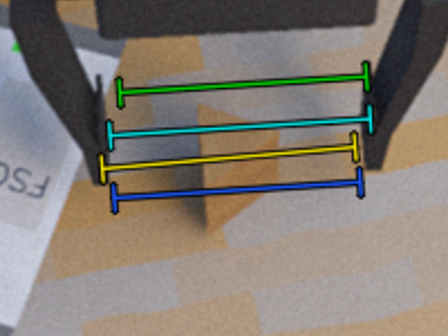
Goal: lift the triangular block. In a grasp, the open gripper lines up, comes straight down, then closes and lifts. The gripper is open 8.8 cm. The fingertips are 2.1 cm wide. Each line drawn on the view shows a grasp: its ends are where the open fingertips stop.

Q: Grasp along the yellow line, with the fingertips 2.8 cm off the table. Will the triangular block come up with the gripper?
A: Yes
